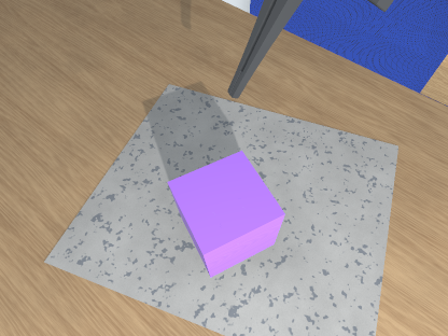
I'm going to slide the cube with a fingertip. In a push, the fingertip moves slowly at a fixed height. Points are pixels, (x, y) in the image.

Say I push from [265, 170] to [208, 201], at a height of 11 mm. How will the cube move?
It slides, and turns counterclockwise by about 35° (seen from above).
